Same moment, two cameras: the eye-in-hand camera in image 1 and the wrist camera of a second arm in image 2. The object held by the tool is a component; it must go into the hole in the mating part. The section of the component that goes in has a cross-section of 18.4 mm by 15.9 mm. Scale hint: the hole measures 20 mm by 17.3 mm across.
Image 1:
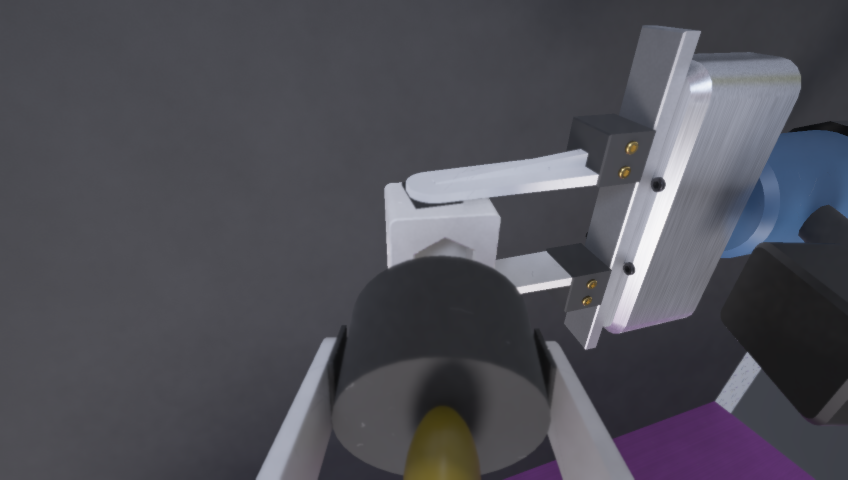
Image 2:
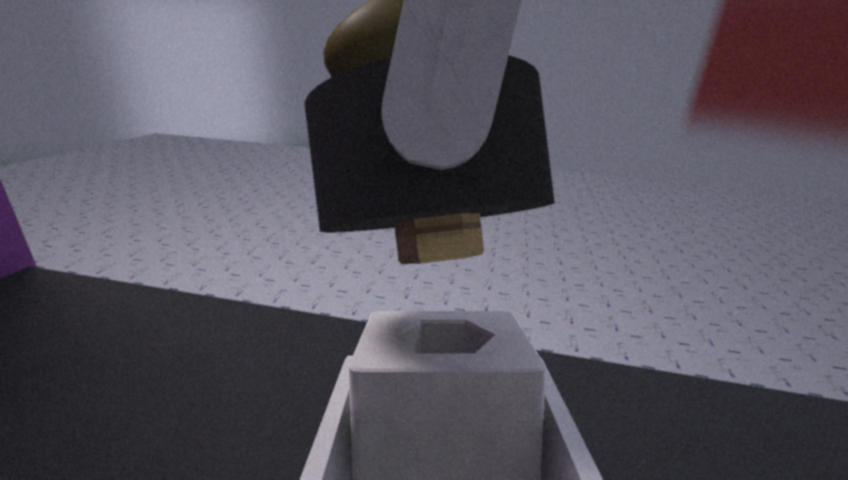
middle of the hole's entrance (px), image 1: (444, 267)
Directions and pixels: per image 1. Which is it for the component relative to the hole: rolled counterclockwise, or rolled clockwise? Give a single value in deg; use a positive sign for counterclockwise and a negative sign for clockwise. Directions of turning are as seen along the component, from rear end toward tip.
1
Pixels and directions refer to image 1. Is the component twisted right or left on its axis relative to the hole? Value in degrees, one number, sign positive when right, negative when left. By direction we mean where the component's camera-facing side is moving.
-1
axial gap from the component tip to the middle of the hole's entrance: 15.1 mm
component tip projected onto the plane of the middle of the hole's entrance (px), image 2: (441, 327)
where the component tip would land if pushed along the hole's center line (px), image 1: (430, 269)
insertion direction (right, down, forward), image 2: [0.00, 0.99, 0.15]
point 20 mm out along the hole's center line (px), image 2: (444, 239)
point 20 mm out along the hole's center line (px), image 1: (457, 312)
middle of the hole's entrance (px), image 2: (444, 334)
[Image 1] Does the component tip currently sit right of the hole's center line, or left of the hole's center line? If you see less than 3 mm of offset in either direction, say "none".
left
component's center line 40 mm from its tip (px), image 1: (440, 460)
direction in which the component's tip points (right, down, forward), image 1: [0.01, -0.63, 0.77]
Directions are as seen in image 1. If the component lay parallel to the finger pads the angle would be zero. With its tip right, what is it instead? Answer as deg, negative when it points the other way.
0
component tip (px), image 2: (441, 259)
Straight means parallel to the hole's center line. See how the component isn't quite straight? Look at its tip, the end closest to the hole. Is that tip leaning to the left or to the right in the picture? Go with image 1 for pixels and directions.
Right
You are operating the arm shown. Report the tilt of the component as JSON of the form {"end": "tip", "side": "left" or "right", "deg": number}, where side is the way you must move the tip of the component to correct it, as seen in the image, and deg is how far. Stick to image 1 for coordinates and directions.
{"end": "tip", "side": "left", "deg": 10}
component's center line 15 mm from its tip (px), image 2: (433, 189)
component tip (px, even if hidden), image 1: (439, 303)
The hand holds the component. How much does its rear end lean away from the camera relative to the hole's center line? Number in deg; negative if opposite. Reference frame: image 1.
5
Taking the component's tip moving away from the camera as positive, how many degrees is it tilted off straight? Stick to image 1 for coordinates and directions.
-5°
